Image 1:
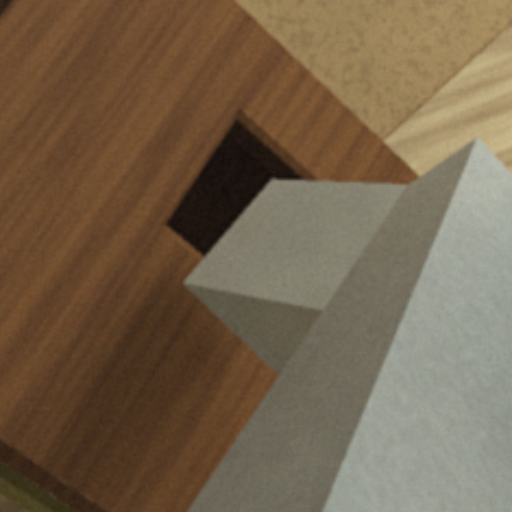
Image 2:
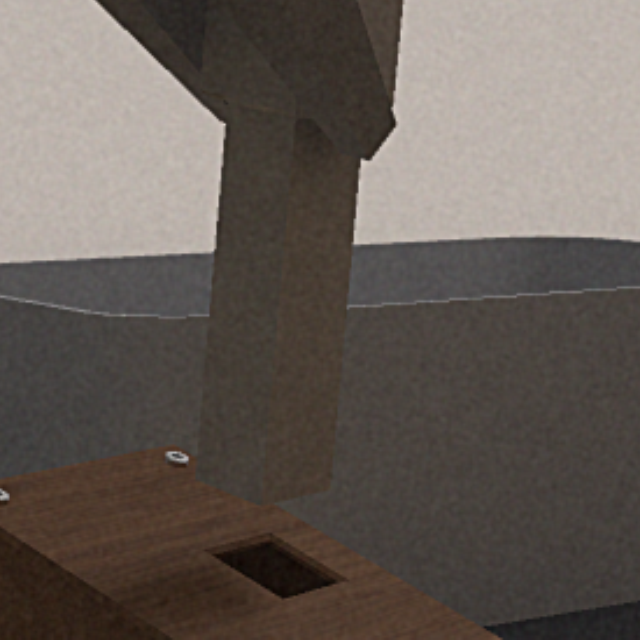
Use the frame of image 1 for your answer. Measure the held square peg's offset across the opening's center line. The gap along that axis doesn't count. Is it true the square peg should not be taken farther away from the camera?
No
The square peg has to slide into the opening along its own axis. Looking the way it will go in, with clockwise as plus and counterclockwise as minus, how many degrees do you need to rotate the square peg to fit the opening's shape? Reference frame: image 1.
-7.1°
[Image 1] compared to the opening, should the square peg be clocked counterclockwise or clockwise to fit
counterclockwise
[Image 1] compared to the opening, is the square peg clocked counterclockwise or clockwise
clockwise
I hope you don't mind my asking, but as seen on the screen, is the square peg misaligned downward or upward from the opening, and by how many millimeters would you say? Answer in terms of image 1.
Downward, 6.8 mm
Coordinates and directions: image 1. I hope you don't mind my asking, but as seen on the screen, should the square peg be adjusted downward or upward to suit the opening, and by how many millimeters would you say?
Upward, 6.8 mm
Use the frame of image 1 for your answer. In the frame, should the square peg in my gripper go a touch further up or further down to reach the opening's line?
up
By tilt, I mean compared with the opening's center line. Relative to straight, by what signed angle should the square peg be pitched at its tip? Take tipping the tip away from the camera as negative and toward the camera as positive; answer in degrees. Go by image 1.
+11.7°
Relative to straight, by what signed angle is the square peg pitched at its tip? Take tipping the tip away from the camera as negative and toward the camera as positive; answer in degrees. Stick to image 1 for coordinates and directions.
-11.7°
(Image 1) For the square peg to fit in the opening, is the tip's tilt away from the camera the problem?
Yes
